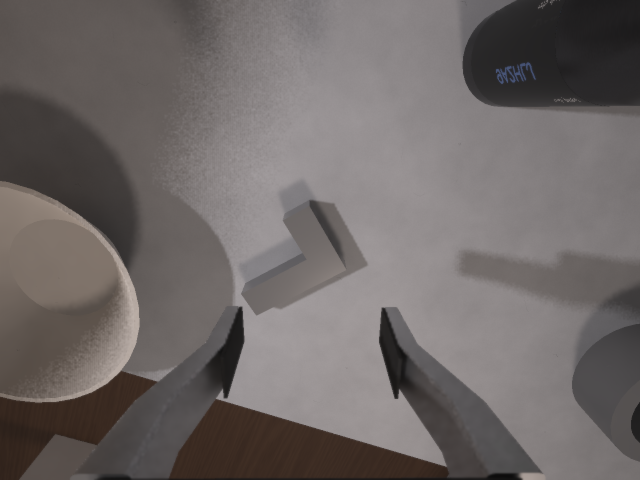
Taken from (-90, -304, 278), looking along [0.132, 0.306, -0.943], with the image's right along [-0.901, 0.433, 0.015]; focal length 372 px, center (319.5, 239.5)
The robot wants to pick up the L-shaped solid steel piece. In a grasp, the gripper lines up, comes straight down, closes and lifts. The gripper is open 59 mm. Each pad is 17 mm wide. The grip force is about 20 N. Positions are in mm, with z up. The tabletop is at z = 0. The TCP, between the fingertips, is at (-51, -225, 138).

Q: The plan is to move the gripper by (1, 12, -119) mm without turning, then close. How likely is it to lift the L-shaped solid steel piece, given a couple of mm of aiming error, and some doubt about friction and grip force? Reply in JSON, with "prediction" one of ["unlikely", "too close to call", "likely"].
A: {"prediction": "too close to call"}

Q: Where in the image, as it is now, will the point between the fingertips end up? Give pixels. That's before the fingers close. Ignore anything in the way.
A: (319, 250)

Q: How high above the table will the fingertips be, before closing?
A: 19 mm

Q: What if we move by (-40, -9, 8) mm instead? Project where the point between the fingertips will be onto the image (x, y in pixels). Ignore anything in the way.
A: (395, 279)

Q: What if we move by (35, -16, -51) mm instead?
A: (243, 276)
